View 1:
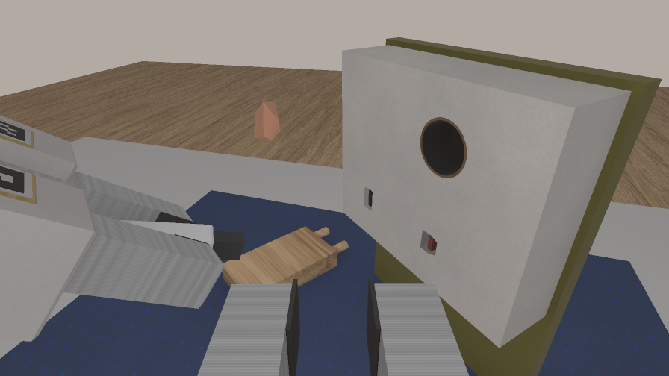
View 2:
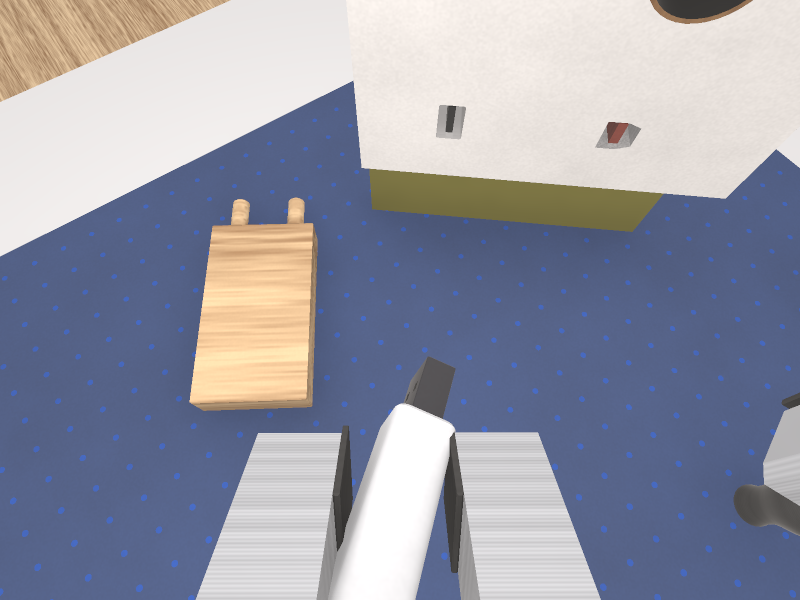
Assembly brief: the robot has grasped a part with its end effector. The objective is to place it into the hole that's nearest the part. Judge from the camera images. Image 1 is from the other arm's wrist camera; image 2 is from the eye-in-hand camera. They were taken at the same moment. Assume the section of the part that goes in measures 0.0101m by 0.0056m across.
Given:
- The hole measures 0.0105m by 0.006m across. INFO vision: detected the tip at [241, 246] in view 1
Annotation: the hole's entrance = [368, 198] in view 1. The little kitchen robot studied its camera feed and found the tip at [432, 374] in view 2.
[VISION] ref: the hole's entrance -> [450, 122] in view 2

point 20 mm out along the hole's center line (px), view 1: [330, 211]
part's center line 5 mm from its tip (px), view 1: [228, 245]
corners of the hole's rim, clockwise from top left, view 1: [364, 185], [372, 191], [371, 211], [364, 205]
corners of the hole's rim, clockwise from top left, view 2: [439, 104], [466, 106], [460, 139], [435, 137]
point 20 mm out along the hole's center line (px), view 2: [445, 194]
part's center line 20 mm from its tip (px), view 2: [403, 473]
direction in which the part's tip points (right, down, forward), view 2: [0.28, -0.71, 0.65]
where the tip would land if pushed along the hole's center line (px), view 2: [450, 128]
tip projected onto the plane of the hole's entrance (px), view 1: [368, 202]

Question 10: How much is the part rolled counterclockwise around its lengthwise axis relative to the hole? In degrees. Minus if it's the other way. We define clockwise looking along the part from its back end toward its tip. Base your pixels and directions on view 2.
-14.1

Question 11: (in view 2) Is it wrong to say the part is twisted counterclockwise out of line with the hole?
Yes

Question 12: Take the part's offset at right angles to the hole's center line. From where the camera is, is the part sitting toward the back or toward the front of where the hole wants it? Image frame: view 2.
back

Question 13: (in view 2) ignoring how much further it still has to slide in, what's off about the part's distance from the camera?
it's too far

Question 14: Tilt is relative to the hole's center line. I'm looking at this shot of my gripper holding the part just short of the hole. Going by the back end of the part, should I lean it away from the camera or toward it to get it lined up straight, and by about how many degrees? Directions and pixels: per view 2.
Away from the camera, 18.5°

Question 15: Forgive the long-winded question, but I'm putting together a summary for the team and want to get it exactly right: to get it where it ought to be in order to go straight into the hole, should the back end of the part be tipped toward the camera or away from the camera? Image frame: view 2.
Away

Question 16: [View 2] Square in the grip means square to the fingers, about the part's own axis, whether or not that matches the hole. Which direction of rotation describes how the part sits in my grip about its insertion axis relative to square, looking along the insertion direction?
Clockwise

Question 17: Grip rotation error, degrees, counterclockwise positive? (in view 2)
-18.2°

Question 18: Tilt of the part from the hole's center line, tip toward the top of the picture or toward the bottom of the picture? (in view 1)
down

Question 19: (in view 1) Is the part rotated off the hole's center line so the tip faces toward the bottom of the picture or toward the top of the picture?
down
